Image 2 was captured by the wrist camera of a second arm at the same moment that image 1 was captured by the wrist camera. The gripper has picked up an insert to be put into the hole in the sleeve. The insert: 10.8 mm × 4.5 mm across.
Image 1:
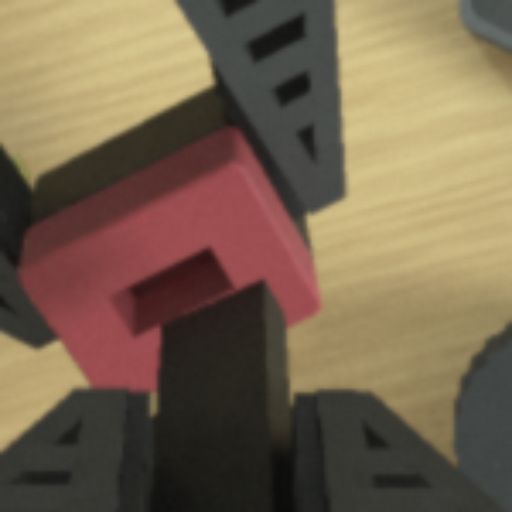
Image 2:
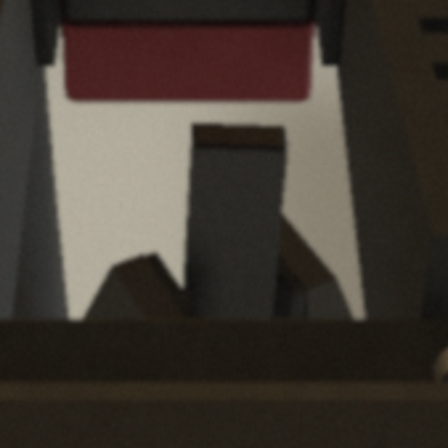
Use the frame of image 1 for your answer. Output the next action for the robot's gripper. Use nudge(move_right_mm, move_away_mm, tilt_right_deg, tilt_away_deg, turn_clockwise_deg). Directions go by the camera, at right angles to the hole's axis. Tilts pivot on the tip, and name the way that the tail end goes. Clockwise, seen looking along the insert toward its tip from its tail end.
nudge(-5.0, 3.1, 2, -1, 0)
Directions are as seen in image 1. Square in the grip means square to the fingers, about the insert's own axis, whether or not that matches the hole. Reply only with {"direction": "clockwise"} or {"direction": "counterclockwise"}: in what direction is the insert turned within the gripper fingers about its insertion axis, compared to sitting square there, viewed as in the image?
{"direction": "counterclockwise"}
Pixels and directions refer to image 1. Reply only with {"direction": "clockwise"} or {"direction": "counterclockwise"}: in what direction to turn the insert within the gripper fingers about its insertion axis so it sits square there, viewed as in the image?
{"direction": "clockwise"}
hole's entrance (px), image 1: (171, 293)
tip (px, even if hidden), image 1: (223, 317)
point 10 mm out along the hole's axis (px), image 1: (171, 342)
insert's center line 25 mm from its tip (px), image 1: (221, 474)
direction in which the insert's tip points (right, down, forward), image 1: [0.01, -0.52, 0.86]
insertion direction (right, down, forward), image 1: [-0.02, -0.50, 0.87]
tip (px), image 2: (239, 133)
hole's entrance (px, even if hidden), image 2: (188, 49)
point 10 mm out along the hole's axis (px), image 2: (188, 123)
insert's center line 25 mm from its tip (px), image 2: (226, 298)
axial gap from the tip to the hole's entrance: 11.0 mm
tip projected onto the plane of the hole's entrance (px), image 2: (241, 52)
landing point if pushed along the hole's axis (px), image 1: (219, 263)
